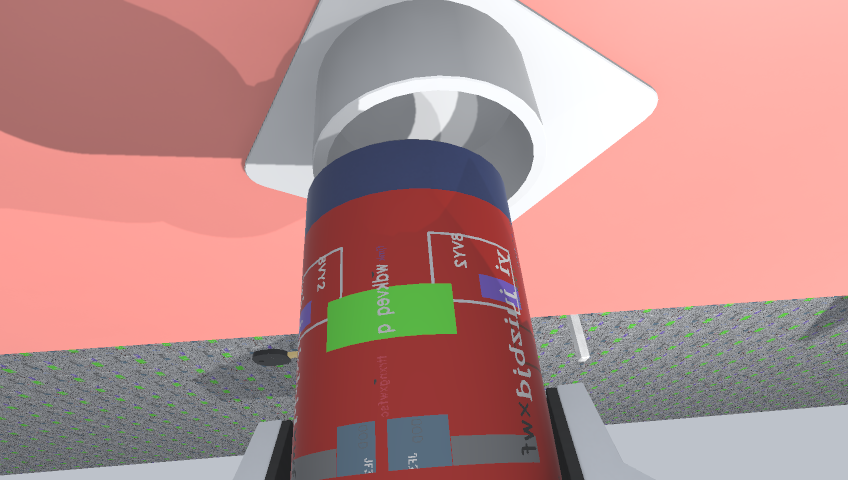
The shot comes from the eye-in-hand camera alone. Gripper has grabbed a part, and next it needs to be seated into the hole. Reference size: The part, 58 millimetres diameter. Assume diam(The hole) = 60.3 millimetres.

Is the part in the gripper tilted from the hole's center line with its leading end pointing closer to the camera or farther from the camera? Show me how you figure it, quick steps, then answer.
If it were straight, the part would be seen about 53° from end-on
It's seen about 55° from end-on
Its back end leans 55 - 53 = 2° farther from the camera, so its leading end points closer to the camera
Answer: closer
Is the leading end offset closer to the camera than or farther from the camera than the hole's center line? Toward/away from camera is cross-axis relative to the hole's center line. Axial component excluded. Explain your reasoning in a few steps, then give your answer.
Leading end at (406, 200), hole at (430, 172)
Gap along the axis ≈ 5.0 mm
Pushed straight in, it lands at (405, 187)
Its miss has a component of 12.6 px farther from the camera
Scale that way ≈ 2.14 px/mm
Offset = 12.6 / 2.14 = 5.9 mm
Answer: farther
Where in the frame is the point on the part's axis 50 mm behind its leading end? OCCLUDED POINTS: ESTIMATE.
(418, 367)
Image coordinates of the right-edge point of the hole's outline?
(532, 162)
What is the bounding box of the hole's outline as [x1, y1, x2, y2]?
[326, 91, 533, 229]
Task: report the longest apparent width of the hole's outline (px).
207 px
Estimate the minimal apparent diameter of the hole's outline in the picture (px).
137 px
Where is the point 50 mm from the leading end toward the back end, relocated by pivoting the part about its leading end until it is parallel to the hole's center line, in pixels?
(419, 364)
